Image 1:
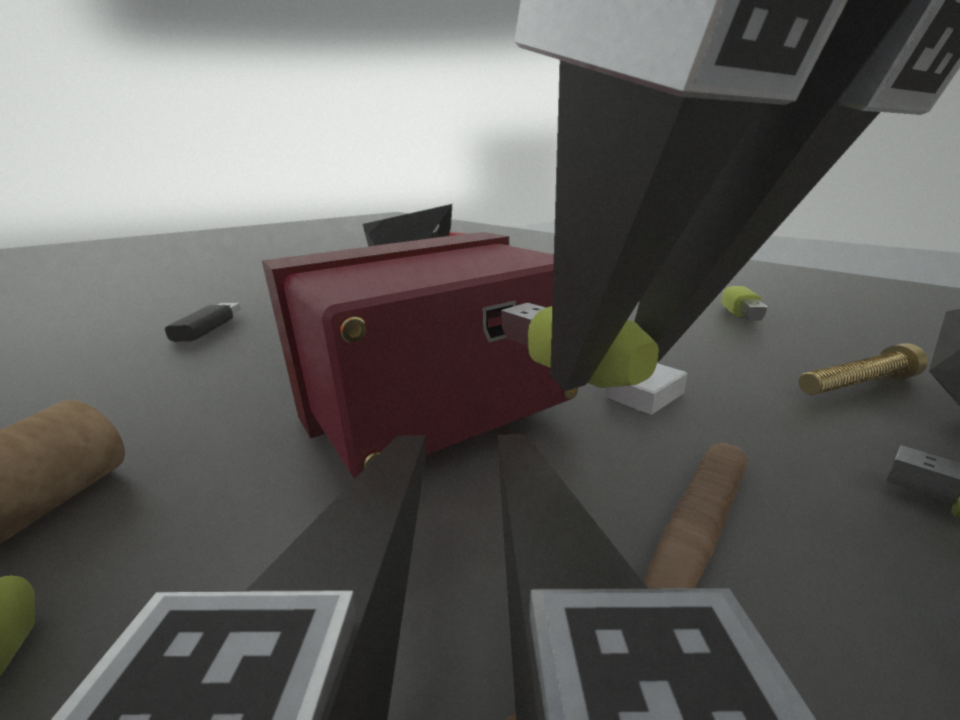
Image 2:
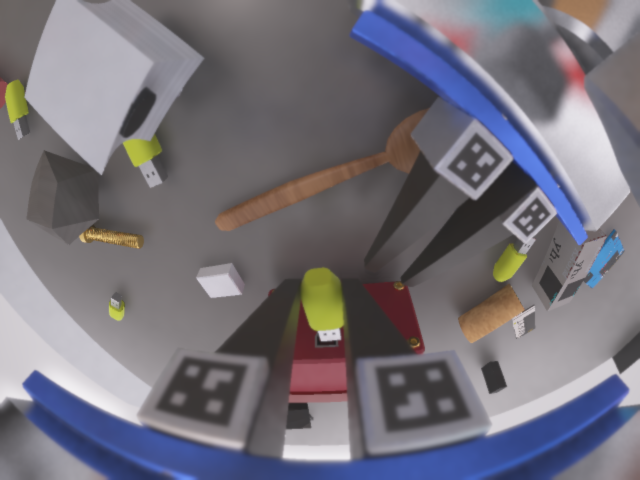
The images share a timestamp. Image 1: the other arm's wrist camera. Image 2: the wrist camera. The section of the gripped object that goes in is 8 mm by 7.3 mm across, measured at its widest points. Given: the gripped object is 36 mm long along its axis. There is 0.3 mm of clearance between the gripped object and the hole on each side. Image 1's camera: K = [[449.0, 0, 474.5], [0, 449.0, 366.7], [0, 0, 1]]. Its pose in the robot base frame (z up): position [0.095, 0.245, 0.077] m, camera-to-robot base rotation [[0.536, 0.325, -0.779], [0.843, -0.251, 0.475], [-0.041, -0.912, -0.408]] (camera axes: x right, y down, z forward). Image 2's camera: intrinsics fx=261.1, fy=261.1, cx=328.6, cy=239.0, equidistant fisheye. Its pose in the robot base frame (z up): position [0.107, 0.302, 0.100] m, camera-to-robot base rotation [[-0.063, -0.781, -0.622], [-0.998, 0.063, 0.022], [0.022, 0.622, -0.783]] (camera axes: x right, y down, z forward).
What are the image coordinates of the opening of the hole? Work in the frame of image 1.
(499, 322)
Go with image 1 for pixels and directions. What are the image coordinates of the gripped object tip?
(514, 320)
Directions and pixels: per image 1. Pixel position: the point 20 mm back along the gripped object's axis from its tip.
(577, 341)
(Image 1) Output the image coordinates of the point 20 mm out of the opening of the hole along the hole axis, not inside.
(550, 343)
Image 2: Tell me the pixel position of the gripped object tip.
(330, 333)
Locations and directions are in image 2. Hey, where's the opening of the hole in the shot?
(326, 337)
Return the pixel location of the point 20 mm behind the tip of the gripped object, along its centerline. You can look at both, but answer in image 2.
(324, 305)
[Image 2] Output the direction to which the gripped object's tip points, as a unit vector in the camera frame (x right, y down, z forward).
[0.12, 0.76, 0.64]
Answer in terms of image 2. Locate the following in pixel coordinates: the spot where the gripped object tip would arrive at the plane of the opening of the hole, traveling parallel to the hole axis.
(331, 343)
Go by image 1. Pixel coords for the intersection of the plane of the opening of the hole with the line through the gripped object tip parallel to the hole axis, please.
(491, 311)
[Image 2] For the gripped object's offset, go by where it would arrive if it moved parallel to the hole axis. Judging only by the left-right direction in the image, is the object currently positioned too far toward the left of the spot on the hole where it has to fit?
No
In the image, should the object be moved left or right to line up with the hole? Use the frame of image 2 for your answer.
Left
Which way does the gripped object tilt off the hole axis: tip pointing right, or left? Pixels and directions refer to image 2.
right
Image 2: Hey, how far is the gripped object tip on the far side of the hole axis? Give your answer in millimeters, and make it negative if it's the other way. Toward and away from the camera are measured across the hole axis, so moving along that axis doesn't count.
-3
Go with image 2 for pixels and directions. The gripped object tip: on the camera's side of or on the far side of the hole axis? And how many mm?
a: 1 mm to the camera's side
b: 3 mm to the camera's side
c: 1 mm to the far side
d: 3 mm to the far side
b
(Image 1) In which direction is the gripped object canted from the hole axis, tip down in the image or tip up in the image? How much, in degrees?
3° down
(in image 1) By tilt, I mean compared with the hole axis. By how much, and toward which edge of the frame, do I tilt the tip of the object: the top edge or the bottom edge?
3° toward the top edge
